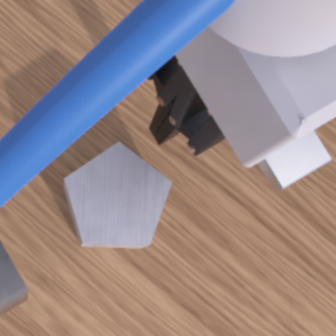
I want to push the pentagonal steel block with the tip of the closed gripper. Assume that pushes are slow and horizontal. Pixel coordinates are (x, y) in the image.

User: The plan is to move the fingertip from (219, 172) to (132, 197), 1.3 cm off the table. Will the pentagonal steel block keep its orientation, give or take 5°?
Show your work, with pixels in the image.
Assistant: In the image, it goes mostly left.
The center of mass is at (114, 202).
The push's line passes through the center of mass.
Pushing left, through the center of mass, slides it with almost no turn.
Answer: Yes
